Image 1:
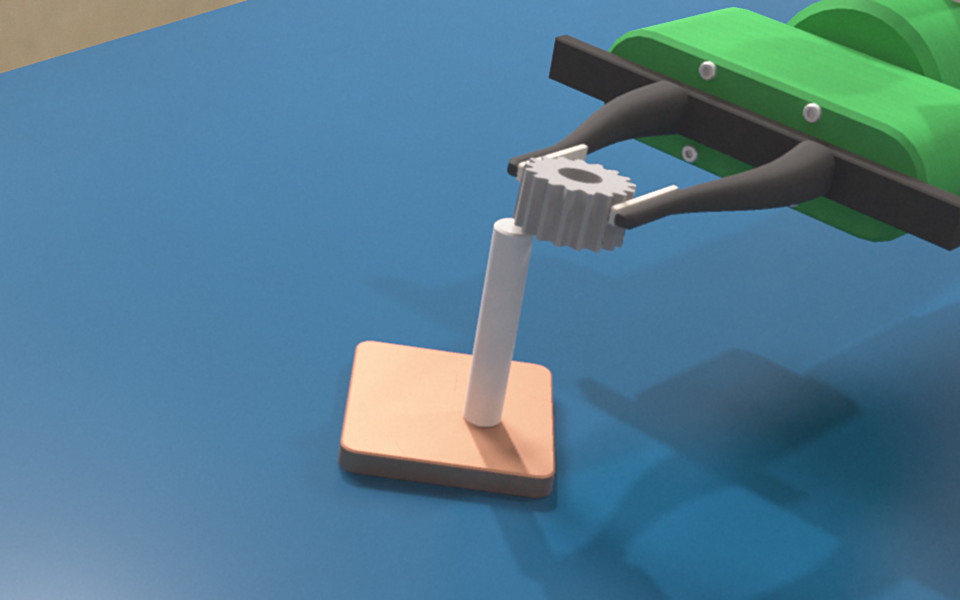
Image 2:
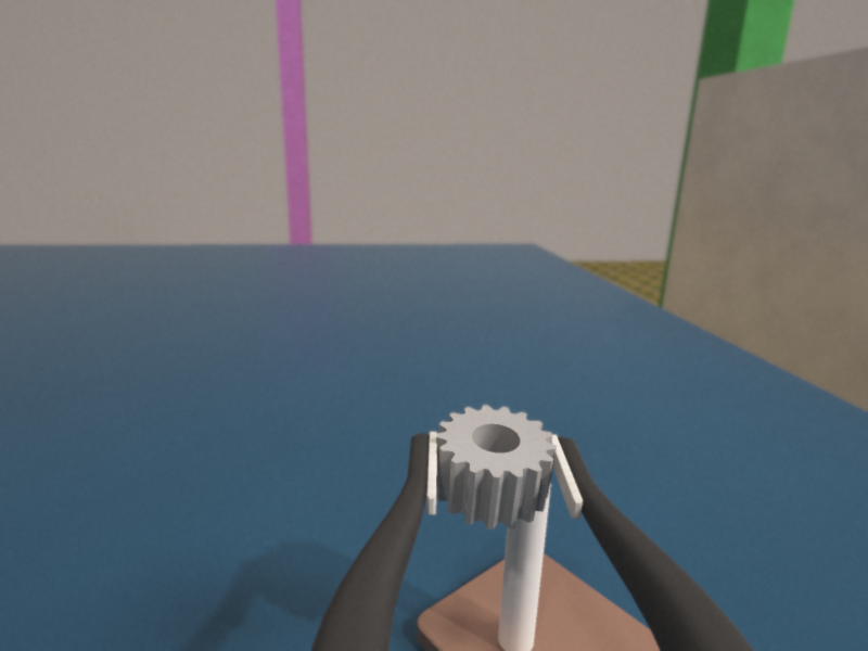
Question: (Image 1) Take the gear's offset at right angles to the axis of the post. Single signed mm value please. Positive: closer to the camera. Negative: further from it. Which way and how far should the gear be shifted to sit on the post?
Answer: -1.0
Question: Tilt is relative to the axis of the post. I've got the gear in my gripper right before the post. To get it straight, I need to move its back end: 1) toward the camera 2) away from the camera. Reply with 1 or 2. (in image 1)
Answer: 1
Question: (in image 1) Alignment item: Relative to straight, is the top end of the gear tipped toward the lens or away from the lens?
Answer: The top end is tipped 6° away from the lens.
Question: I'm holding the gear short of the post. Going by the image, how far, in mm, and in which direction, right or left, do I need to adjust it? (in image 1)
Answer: 13.0 mm, left
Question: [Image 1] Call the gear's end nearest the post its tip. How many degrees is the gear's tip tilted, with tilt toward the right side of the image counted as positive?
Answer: -2°
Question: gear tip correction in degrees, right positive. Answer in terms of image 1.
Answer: 2
